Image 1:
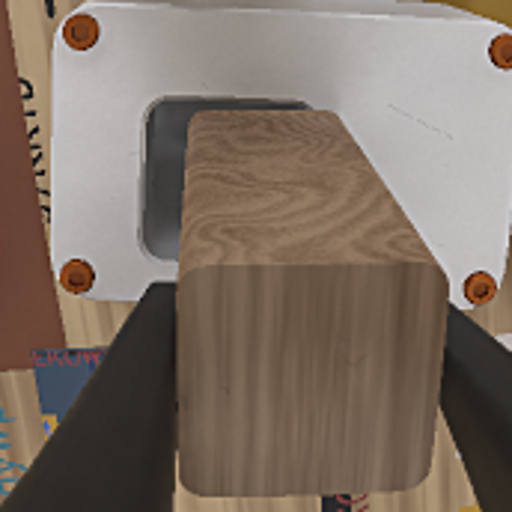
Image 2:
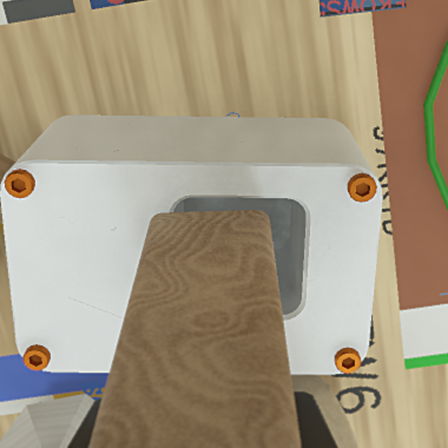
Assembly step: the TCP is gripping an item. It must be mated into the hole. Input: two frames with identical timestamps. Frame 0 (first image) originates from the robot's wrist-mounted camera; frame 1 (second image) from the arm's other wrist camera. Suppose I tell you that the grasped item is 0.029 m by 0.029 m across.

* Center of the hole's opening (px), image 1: (229, 185)
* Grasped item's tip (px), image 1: (264, 185)
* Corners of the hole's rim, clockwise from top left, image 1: (147, 98), (319, 106), (307, 267), (141, 261)
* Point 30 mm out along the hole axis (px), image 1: (234, 236)
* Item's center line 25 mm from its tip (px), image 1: (274, 226)
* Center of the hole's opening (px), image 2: (238, 259)
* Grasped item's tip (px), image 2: (211, 265)
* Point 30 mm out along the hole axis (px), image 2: (240, 327)
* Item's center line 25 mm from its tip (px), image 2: (208, 321)
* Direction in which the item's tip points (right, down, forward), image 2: [-0.01, -0.33, 0.94]
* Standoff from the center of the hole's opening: 2 mm
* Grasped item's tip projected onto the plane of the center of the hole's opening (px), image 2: (211, 262)
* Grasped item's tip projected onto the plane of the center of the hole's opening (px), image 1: (264, 183)
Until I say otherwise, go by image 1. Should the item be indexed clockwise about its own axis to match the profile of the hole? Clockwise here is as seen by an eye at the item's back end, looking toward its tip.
Yes
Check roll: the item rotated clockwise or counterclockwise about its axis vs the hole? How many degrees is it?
3° counterclockwise
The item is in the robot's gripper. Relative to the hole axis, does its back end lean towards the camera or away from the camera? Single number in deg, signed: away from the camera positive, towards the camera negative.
0
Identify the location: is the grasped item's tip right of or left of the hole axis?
Right
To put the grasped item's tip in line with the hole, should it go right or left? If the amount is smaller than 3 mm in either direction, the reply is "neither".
Left
